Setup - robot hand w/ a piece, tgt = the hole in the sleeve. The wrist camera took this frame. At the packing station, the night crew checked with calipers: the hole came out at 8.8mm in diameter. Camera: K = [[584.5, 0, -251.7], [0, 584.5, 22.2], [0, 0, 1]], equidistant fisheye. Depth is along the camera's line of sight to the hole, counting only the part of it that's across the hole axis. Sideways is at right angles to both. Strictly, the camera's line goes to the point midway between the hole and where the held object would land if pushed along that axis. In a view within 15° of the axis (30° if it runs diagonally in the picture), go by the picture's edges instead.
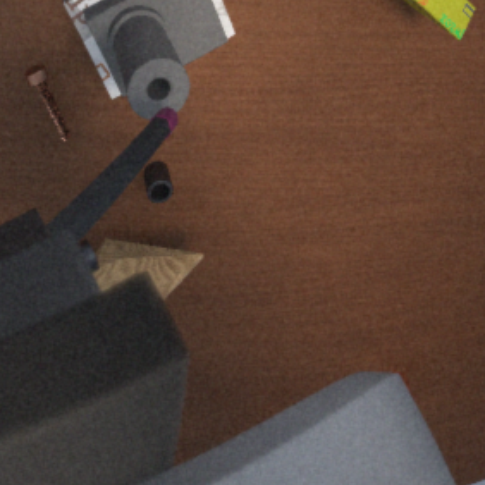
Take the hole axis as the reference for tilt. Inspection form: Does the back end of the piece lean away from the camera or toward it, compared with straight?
The back end leans 22° toward the camera.

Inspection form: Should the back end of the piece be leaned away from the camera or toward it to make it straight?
The back end should be leaned 22° away from the camera.

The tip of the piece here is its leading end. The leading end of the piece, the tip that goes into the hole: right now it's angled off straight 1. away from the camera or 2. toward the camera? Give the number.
1

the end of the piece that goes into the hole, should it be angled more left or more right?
left

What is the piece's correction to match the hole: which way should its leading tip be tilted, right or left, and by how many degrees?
Left, 17 degrees

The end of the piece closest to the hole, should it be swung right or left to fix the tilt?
It should be swung left.

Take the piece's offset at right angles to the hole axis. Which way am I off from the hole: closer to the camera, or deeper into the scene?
Deeper into the scene.
